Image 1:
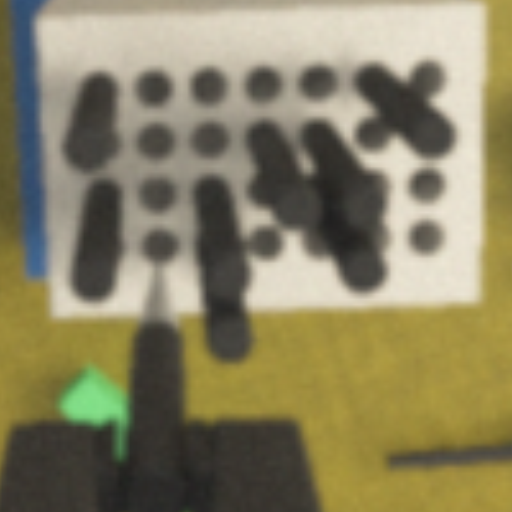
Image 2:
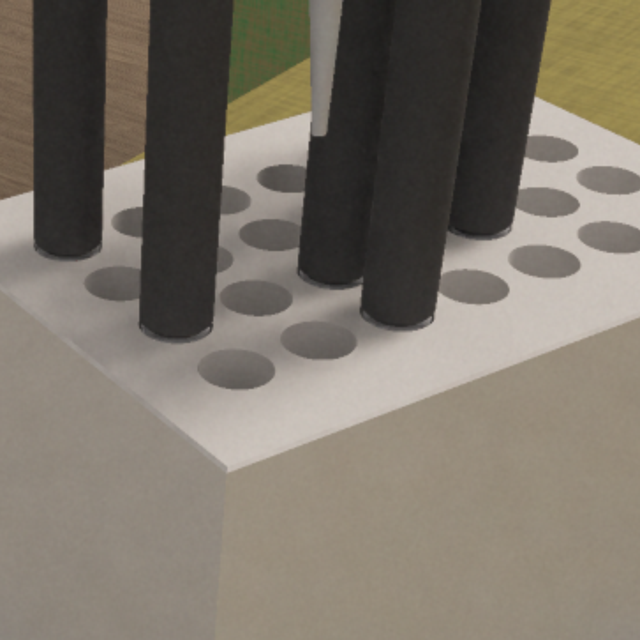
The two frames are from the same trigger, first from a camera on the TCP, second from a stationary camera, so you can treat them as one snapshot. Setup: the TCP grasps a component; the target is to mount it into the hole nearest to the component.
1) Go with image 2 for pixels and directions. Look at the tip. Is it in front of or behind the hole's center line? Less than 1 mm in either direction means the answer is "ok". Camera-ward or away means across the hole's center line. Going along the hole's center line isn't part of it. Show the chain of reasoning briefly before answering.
Image 2: tip at (318, 133), hole at (318, 340)
Image 1: tip at (159, 264), hole at (159, 246)
Let g be the gap along the axis, d the offset away from image 2's camera, and s the offset to the right in image 2
s ≈ -2.3 mm
In image 2 it looks 22.5 mm out along the axis: 0.86 g + 0.51 d = 22.5
In image 1 it looks 3.7 mm out along the axis: 0.27 g - 0.72 d + 0.64 s = 3.7
Solving: g = 24.9 mm, d = 2.1 mm
Final answer: Behind
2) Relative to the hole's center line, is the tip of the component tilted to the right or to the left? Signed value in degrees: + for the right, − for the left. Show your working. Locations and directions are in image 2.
Tip at (318, 133)
10 mm back along its center line: (323, 45)
If it were straight, that would be at (327, 46)
The difference has a component of 3.8 px to the left
At about 9.49 px/mm, that's 3.8 / 9.49 = 0.4 mm
Its tail end leans asin(0.4 / 10) = 2° that way, so its tip points to the right
Final answer: 2
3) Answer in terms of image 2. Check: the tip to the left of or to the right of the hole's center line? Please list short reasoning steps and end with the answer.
Tip at (318, 133), hole at (318, 340)
Gap along the axis ≈ 24.8 mm
Pushed straight in, it lands at (299, 329)
Its miss has a component of 19.7 px to the left
Scale that way ≈ 8.61 px/mm
Offset = 19.7 / 8.61 = 2.3 mm
Final answer: Left
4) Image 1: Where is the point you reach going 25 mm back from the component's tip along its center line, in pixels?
(158, 296)
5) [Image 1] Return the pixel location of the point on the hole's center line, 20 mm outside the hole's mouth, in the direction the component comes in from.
(160, 272)
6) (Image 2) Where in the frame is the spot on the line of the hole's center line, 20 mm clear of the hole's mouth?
(334, 183)
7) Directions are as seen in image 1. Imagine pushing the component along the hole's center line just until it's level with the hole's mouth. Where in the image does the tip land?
(158, 233)
